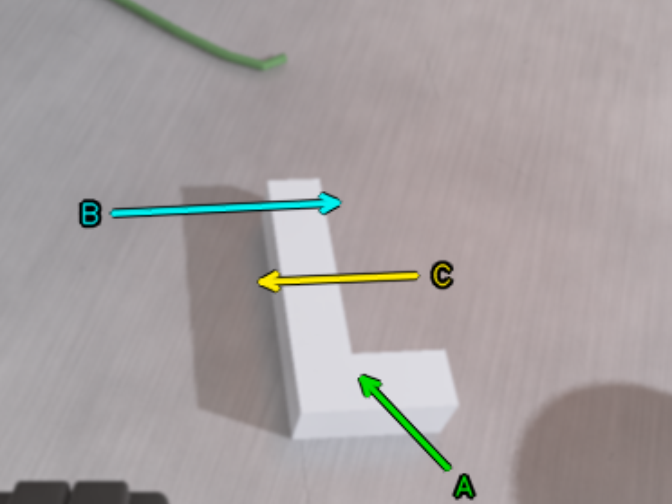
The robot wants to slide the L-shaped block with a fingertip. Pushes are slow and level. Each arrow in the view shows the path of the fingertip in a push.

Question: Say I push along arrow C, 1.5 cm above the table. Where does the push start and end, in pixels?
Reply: From (415, 275) to (262, 281)

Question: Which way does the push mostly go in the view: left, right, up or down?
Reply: left

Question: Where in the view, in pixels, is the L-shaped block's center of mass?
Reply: (328, 324)

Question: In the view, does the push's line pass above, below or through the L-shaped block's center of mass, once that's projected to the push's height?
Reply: Above it

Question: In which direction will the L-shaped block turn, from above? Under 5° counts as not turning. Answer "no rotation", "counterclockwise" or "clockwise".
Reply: counterclockwise
